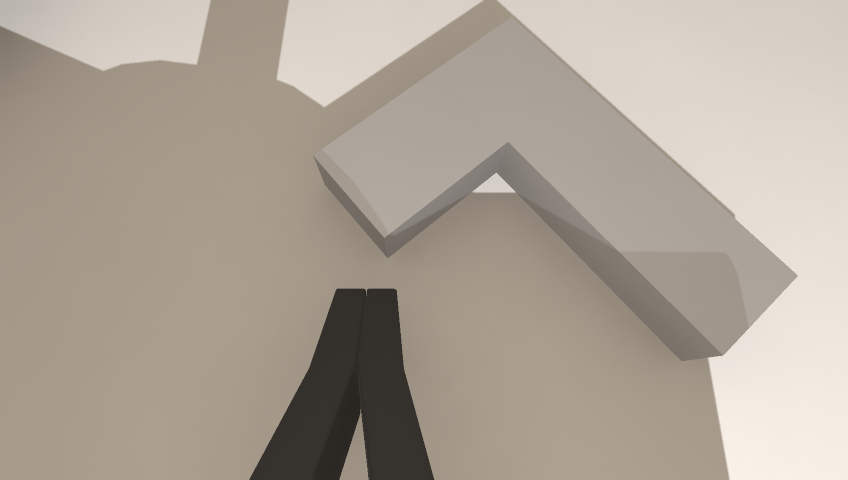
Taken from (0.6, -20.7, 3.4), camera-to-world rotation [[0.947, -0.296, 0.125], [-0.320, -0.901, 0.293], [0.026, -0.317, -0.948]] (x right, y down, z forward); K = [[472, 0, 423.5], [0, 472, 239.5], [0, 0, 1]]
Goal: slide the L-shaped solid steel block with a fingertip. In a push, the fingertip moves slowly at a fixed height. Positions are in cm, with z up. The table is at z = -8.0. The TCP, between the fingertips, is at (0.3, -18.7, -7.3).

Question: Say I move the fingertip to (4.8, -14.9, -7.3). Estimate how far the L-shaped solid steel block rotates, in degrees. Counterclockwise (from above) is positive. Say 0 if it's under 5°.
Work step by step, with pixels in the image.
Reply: The push goes from (367, 313) to (491, 123).
In the image, it goes mostly up.
The center of mass is at (539, 176).
The push's line passes left of the center of mass.
Pushing up, left of the center of mass, turns it clockwise.
Answer: -28

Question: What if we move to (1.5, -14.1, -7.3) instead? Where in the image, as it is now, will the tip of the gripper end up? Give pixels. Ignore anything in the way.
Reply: (364, 130)
